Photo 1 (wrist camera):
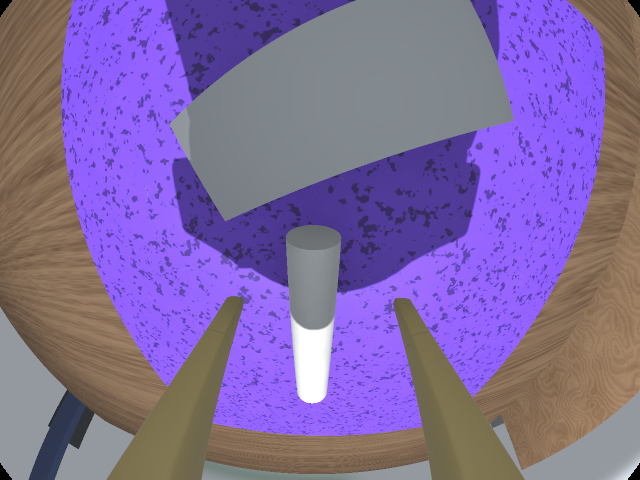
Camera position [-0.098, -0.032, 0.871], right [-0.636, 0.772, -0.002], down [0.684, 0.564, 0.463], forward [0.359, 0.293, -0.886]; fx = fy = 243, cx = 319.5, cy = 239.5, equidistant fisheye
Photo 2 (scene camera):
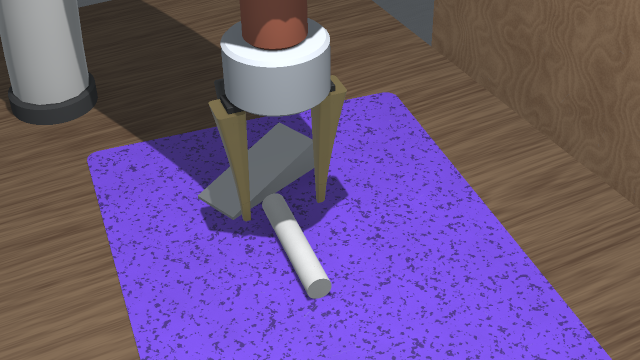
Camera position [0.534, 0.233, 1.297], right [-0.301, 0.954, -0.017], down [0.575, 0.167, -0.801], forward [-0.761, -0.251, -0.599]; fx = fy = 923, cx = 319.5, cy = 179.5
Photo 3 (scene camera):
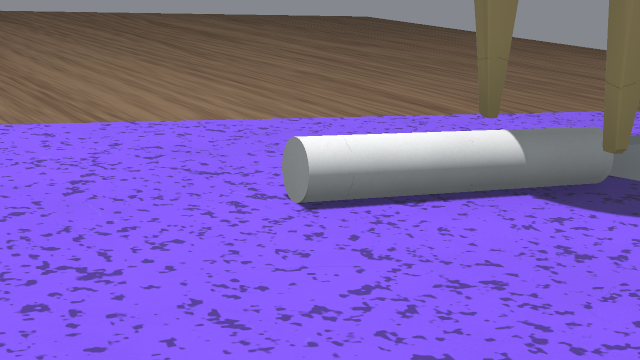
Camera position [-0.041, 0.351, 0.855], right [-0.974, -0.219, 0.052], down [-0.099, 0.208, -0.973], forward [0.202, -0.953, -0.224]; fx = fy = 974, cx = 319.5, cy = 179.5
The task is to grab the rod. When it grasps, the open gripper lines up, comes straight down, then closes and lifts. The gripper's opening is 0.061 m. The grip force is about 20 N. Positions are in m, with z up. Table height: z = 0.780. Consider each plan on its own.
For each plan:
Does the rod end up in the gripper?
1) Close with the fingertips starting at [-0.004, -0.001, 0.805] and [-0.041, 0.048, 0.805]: No
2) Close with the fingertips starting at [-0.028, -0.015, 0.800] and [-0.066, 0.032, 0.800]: No
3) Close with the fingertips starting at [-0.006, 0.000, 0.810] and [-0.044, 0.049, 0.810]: No
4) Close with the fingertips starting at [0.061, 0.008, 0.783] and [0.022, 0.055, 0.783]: No
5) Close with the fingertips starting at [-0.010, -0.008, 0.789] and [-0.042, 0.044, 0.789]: Yes
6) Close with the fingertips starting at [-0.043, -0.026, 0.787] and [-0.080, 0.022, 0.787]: Yes
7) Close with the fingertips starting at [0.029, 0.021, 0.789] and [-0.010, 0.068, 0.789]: Yes
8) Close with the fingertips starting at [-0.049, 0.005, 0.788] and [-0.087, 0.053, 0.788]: No
